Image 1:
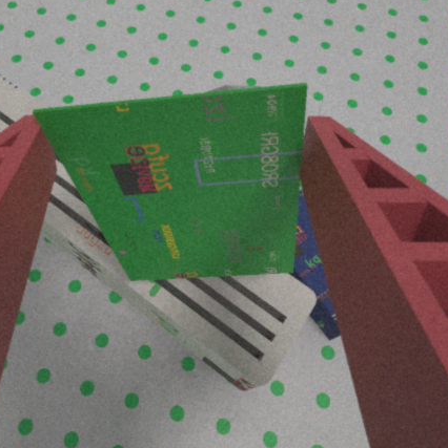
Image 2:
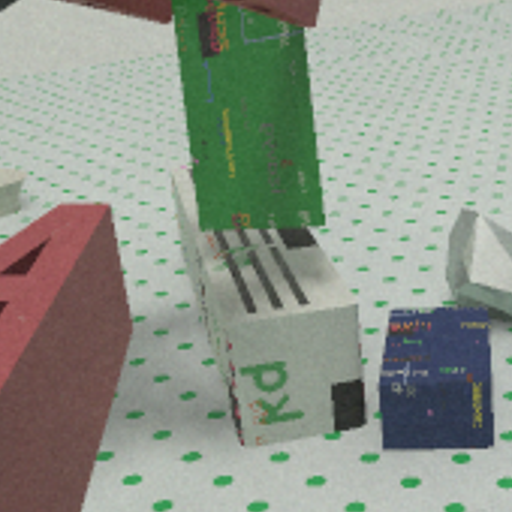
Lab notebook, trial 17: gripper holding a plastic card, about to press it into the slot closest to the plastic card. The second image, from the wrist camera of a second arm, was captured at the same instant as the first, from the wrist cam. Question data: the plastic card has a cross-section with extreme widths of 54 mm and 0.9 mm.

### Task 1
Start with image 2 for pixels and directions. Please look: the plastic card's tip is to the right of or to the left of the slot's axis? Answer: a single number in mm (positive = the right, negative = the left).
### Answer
0.5
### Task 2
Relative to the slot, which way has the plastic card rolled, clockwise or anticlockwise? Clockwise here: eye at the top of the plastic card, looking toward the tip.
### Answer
Anticlockwise
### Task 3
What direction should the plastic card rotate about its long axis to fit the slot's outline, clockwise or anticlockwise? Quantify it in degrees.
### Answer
Clockwise, 36 degrees
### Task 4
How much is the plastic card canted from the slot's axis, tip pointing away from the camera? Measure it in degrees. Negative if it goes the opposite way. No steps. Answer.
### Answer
-14
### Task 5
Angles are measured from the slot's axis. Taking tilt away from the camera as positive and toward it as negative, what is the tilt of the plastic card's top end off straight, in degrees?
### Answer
+14°
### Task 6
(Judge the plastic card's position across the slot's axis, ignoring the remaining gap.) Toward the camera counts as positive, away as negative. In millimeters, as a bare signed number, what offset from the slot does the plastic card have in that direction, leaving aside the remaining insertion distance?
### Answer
-0.7
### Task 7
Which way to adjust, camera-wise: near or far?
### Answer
Near.
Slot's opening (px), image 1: (207, 289)
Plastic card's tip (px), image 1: (210, 276)
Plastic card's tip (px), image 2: (259, 228)
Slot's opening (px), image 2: (263, 277)
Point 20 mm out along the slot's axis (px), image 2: (256, 215)
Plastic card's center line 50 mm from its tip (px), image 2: (240, 62)
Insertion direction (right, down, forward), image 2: [0.05, 0.93, 0.36]
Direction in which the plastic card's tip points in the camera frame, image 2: [0.10, 0.99, 0.14]
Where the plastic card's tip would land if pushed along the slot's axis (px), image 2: (265, 276)
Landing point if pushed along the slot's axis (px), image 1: (206, 287)
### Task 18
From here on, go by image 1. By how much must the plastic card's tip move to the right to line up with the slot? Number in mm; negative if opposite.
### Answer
0.2
